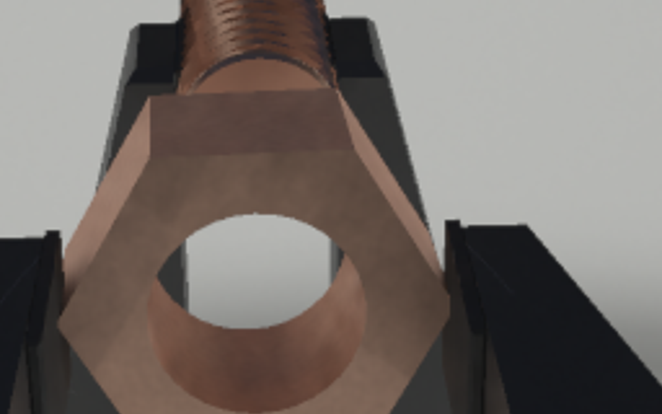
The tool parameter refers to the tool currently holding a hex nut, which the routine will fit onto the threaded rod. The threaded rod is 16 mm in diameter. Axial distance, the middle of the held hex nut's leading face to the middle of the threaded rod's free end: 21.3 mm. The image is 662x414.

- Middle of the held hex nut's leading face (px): (247, 238)
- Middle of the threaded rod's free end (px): (260, 130)
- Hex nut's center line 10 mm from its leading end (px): (254, 293)
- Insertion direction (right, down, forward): [-0.01, -0.36, 0.93]
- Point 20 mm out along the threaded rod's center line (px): (267, 236)
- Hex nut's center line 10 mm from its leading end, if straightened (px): (250, 304)
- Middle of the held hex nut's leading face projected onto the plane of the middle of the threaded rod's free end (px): (242, 124)
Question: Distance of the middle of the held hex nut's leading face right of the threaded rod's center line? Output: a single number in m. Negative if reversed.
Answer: -0.002
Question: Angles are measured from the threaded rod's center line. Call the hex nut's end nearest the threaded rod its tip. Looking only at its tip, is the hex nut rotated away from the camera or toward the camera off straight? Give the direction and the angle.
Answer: Away from the camera, 5°
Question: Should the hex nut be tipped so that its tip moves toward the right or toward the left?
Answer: Its tip should move toward the right.
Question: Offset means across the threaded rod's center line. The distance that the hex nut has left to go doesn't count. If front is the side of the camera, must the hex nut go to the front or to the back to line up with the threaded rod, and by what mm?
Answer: To the back, 1 mm.
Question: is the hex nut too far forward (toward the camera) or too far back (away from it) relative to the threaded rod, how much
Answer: too far forward, 1 mm
